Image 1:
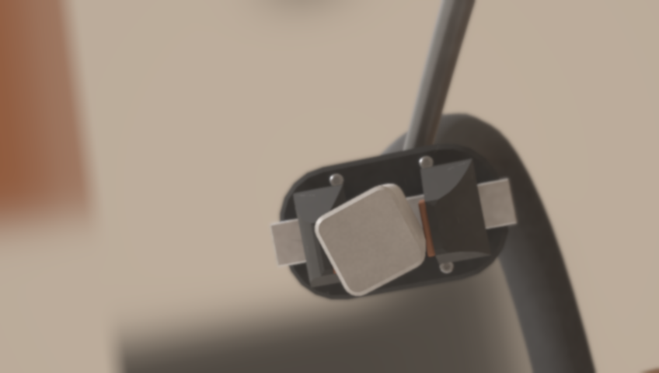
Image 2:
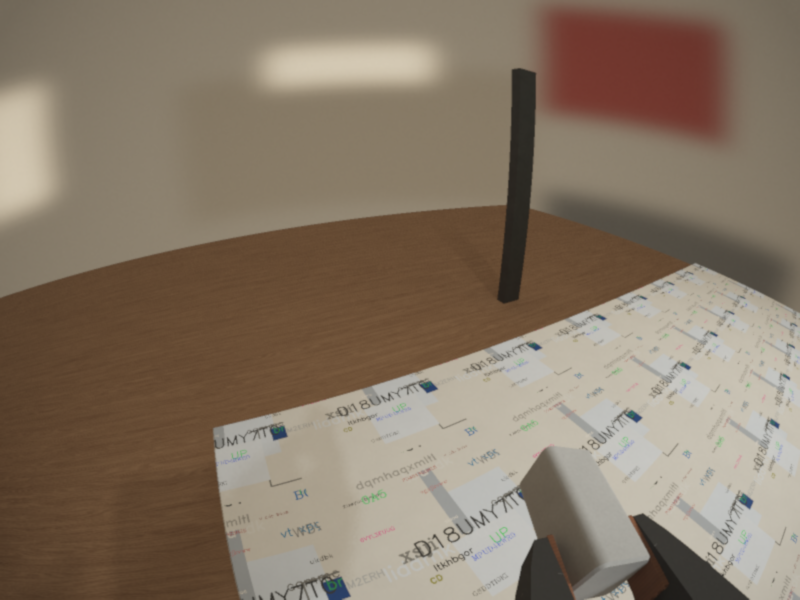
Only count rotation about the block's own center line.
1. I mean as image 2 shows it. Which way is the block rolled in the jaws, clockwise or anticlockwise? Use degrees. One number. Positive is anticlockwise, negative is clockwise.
-17.5

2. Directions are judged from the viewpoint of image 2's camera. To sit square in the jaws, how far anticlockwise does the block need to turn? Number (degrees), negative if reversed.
17.5

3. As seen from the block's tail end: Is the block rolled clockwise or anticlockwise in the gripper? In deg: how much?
17.5 degrees clockwise
